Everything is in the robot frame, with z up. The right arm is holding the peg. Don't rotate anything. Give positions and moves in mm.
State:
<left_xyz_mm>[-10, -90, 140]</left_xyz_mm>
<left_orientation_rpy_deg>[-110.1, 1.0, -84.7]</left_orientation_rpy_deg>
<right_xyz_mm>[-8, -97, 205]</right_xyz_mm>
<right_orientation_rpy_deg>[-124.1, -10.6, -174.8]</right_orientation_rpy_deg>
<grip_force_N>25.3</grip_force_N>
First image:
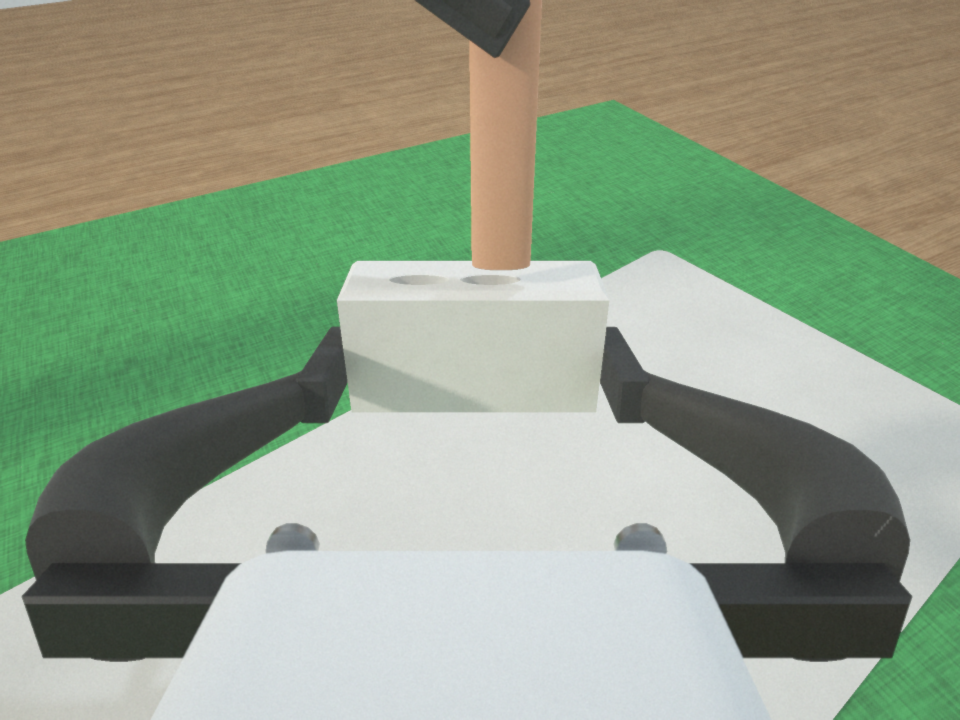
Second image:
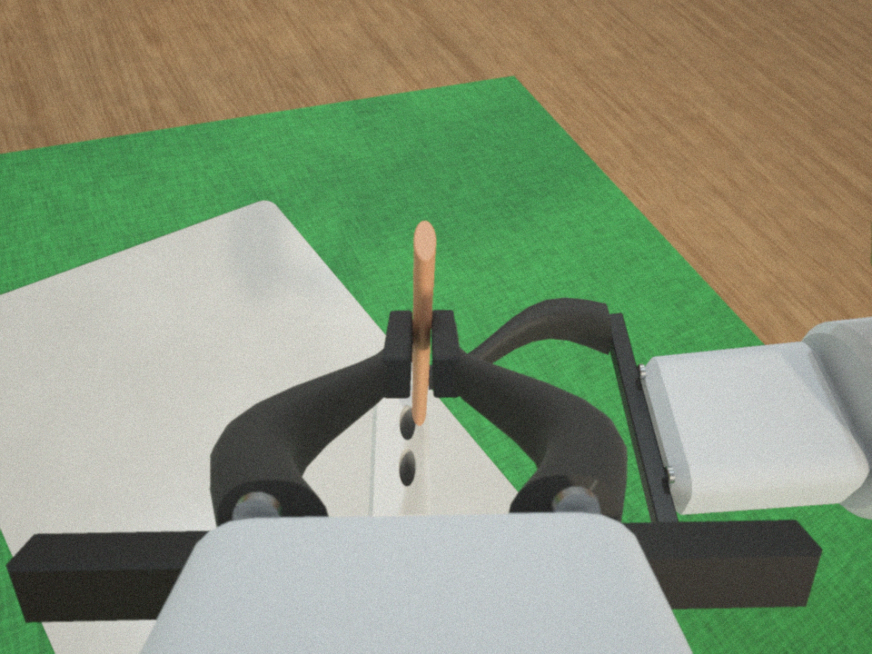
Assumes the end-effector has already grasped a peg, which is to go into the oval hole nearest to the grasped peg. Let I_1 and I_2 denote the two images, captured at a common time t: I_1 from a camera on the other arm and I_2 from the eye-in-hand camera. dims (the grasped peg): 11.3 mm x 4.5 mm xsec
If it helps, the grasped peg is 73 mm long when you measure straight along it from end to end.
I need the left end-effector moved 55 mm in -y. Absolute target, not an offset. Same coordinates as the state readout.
[-10, -145, 140]
